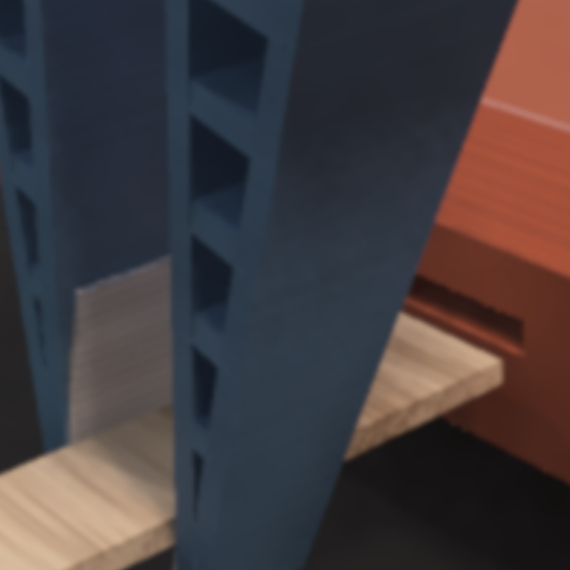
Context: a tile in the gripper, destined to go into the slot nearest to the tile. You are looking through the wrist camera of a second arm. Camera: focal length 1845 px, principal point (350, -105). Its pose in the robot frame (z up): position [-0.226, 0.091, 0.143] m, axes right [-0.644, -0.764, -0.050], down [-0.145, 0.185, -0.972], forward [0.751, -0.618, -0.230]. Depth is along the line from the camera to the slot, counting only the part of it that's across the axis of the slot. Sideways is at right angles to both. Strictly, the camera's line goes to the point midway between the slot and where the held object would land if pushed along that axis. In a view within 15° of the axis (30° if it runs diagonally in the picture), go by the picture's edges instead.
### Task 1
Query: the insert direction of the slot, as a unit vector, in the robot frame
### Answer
[0.00, -1.00, 0.00]
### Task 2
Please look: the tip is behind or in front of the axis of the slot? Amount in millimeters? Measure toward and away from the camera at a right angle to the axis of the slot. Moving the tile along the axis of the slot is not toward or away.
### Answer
behind, 2.6 mm
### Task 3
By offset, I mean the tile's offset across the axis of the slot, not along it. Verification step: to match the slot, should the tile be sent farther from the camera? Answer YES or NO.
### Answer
NO
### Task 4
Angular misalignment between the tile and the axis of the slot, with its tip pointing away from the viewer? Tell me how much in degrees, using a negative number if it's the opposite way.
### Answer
0
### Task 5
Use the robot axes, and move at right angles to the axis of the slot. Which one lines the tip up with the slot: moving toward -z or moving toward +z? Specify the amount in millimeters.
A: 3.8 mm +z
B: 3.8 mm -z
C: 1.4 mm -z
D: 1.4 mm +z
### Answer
A
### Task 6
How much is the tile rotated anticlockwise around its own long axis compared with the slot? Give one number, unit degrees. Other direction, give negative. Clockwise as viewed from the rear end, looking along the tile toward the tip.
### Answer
0
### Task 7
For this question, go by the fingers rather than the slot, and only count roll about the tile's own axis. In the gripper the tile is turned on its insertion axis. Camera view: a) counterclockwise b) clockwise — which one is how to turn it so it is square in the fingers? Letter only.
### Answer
b
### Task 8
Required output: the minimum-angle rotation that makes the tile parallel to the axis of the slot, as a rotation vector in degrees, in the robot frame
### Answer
[0, 0, 0]
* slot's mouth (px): (460, 310)
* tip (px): (445, 343)
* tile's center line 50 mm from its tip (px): (95, 503)
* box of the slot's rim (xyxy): [403, 270, 522, 353]
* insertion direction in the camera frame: [0.76, -0.19, 0.62]
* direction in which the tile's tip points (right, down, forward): [0.76, -0.19, 0.62]
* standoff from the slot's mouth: 2.2 mm
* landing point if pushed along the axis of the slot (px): (458, 337)
